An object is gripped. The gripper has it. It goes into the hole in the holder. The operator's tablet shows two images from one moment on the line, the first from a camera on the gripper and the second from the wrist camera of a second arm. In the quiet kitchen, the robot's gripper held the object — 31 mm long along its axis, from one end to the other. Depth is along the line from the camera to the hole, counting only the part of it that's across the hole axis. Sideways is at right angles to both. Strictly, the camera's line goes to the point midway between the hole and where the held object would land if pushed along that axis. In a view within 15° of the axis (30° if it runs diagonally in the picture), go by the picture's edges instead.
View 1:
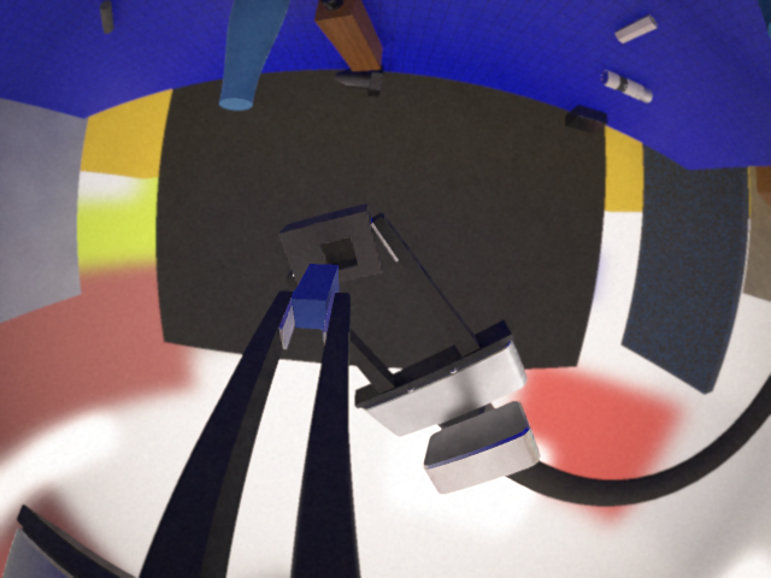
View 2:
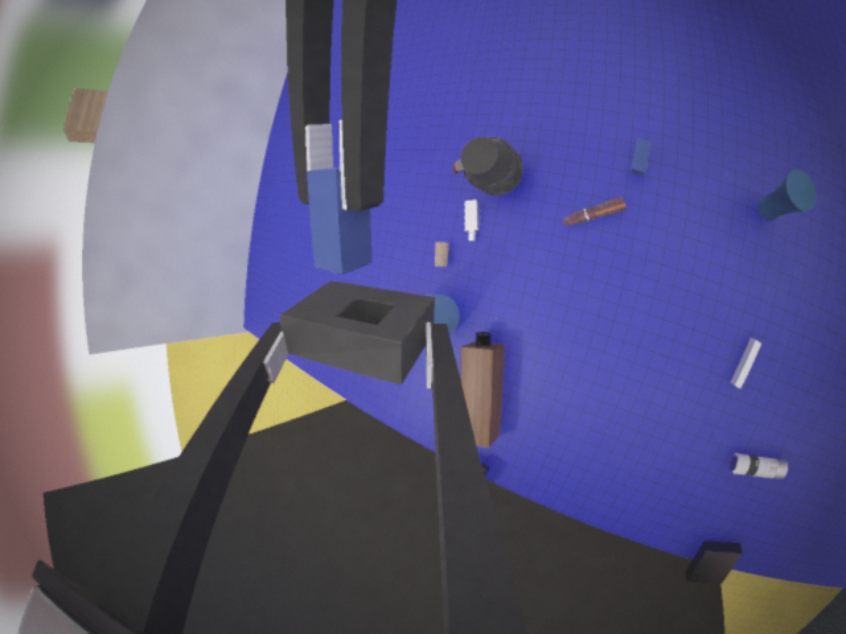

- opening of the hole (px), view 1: (339, 255)
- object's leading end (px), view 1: (324, 277)
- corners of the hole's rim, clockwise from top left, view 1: (321, 245), (349, 238), (357, 265), (329, 271)
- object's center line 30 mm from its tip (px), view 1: (310, 312)
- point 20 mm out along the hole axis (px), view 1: (334, 272)
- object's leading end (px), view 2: (343, 265)
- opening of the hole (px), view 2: (366, 309)
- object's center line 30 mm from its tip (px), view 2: (338, 172)
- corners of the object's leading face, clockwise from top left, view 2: (315, 267), (344, 257), (372, 263), (342, 275)
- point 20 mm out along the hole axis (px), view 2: (364, 253)
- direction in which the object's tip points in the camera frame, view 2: [-0.01, 0.89, 0.46]
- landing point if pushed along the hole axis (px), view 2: (346, 310)
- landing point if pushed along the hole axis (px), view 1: (329, 262)
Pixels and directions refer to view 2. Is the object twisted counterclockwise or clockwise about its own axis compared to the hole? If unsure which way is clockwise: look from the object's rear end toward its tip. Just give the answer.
clockwise
